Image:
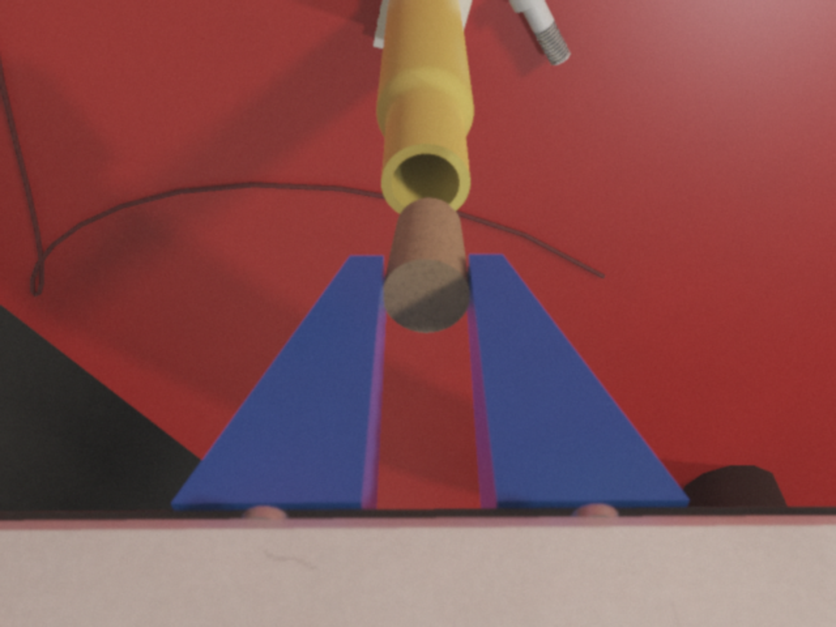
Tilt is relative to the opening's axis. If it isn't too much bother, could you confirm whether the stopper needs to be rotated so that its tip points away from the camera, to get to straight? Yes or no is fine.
No
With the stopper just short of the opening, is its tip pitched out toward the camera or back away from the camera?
Back away from the camera
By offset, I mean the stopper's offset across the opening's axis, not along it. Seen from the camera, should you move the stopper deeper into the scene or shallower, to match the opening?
Shallower
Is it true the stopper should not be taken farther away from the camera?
Yes
